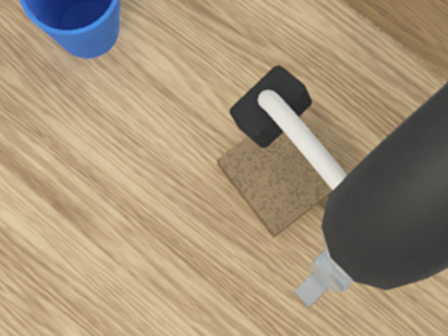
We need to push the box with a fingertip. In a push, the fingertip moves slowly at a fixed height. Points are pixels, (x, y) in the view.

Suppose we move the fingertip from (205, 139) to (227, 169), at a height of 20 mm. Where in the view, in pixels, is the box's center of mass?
(283, 170)

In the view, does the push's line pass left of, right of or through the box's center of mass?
Left of it

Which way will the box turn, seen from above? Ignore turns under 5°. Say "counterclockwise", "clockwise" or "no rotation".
counterclockwise
